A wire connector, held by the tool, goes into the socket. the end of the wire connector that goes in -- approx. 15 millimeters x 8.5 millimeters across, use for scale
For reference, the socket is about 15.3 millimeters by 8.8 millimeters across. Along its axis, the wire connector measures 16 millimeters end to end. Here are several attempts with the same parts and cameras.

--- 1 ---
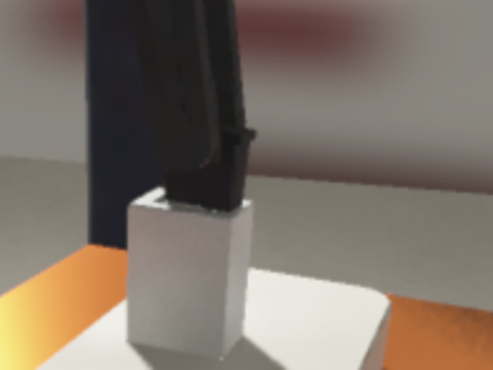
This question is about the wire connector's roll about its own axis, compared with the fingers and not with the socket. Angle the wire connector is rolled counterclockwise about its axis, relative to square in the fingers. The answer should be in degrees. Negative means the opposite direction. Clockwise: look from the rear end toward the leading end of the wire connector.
-3
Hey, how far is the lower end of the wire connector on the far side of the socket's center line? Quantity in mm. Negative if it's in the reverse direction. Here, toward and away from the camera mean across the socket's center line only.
-1.5
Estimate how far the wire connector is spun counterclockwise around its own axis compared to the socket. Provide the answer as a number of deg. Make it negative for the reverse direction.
-3
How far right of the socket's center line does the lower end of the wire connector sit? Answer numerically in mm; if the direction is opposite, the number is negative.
2.2
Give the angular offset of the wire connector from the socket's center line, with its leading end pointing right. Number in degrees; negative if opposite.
-3
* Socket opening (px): [192, 202]
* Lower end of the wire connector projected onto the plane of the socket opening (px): [202, 204]
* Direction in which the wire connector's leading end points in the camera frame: [-0.11, 0.90, 0.42]

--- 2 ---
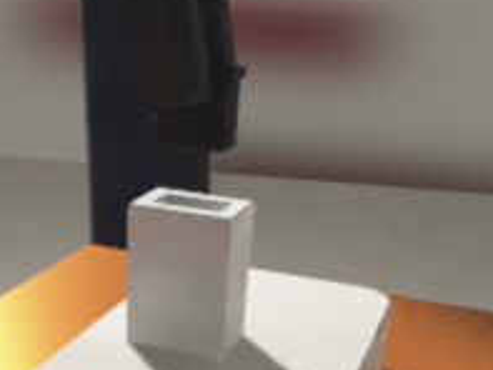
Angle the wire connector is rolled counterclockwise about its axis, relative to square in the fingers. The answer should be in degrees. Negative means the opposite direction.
0
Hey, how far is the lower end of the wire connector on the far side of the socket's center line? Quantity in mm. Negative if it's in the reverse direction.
0.0
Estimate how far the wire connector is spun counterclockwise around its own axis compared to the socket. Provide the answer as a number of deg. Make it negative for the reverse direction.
0
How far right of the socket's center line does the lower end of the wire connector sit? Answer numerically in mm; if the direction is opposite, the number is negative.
0.0
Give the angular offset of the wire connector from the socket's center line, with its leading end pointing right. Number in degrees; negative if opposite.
0
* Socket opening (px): [192, 202]
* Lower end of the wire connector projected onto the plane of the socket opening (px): [192, 202]
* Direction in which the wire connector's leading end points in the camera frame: [-0.06, 0.90, 0.44]

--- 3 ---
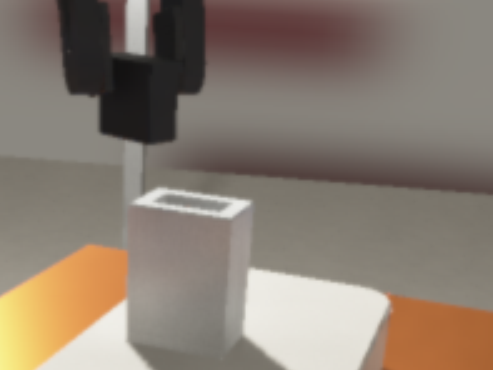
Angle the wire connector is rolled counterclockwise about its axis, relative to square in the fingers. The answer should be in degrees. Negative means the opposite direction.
26
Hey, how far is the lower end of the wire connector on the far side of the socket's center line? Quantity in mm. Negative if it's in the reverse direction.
4.4
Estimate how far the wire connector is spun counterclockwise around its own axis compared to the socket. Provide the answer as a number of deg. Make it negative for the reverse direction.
-22
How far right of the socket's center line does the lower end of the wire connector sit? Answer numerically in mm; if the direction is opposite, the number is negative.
-12.1
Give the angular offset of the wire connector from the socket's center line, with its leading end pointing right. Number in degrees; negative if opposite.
0
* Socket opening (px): [192, 202]
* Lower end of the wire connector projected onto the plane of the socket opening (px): [135, 194]
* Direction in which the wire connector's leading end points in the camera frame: [-0.06, 0.90, 0.44]

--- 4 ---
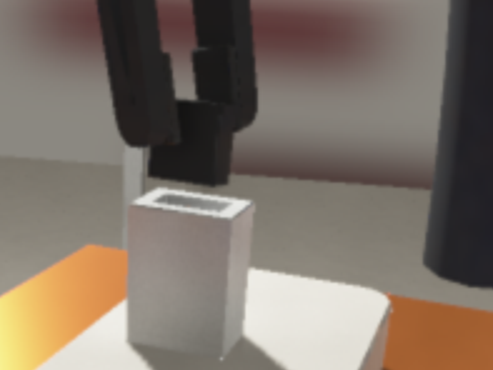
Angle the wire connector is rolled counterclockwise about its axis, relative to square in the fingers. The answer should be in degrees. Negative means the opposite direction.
27
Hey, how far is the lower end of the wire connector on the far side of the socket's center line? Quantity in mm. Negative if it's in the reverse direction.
-4.3
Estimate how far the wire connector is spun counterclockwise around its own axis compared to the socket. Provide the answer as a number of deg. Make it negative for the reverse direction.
-5
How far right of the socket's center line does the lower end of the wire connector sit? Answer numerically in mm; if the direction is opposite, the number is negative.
-1.2
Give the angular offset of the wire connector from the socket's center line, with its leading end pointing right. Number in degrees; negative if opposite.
-2
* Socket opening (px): [192, 202]
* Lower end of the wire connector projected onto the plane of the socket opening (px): [186, 207]
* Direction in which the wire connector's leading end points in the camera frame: [-0.10, 0.94, 0.32]

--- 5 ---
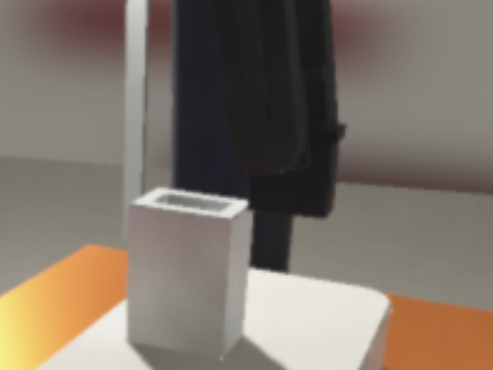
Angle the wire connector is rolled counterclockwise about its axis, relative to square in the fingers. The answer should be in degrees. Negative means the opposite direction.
8
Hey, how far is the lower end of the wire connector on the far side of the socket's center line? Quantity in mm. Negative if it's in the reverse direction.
-19.9
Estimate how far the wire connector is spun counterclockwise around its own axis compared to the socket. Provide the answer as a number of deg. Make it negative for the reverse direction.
2
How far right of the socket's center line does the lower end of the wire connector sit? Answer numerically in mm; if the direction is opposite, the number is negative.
19.5
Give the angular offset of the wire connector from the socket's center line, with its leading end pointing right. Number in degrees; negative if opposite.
2
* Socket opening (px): [192, 202]
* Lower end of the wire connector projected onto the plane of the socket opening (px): [288, 236]
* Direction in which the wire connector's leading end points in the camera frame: [-0.03, 0.90, 0.43]

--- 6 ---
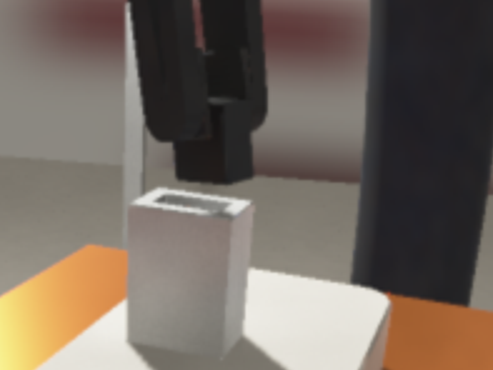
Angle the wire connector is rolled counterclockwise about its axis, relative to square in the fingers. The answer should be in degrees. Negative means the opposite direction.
0
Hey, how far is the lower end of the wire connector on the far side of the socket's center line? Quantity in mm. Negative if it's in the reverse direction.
-2.7
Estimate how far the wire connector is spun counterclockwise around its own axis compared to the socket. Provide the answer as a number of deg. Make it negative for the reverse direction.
-25
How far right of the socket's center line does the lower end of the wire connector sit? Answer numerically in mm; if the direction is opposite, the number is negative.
4.3
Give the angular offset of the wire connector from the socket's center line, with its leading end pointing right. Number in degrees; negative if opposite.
8
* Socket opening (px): [192, 202]
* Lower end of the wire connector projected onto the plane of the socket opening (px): [213, 207]
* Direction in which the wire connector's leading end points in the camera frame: [0.08, 0.92, 0.39]

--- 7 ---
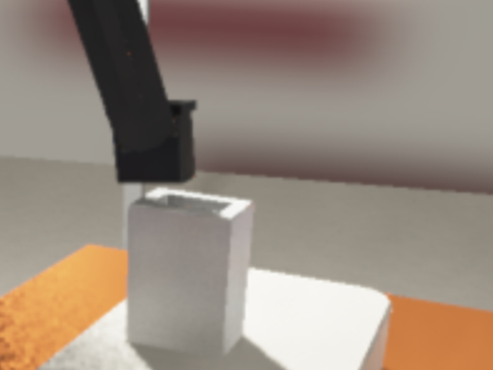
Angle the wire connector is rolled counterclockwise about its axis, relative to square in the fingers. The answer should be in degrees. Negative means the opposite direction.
-23
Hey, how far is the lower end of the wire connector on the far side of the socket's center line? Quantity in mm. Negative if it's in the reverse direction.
2.7
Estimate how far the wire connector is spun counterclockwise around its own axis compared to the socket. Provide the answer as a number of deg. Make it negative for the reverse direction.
1
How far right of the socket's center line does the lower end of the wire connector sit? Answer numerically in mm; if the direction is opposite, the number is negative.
-7.7
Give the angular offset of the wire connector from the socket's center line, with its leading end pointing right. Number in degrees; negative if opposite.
7
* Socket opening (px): [192, 202]
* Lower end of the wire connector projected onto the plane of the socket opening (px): [156, 197]
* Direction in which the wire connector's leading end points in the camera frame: [0.06, 0.92, 0.39]

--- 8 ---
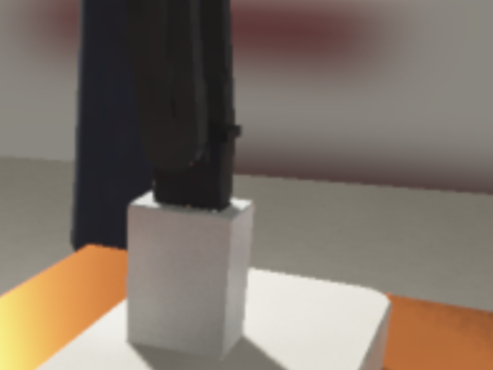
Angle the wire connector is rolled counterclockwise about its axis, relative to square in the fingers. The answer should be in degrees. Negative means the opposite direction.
0
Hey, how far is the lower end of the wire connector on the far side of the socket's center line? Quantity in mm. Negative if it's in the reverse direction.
-0.1
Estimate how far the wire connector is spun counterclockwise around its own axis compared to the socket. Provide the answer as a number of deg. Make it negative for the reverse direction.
0
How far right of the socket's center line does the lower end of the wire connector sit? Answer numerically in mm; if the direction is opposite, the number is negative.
-0.1
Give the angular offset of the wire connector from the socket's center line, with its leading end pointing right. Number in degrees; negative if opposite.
0
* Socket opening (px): [192, 202]
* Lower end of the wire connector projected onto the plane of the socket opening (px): [192, 202]
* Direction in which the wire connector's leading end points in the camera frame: [-0.06, 0.90, 0.44]
